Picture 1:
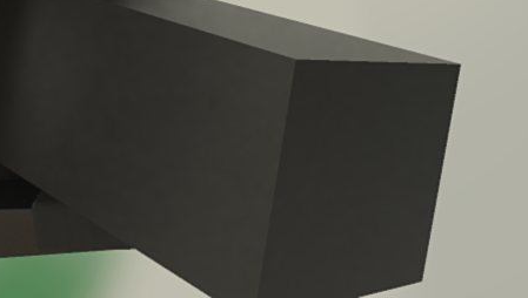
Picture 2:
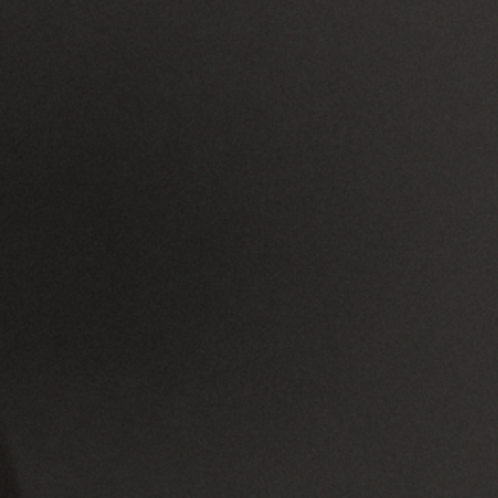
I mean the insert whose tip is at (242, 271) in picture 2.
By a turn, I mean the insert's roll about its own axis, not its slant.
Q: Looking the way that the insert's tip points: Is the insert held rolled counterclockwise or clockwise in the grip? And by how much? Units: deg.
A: 14° counterclockwise
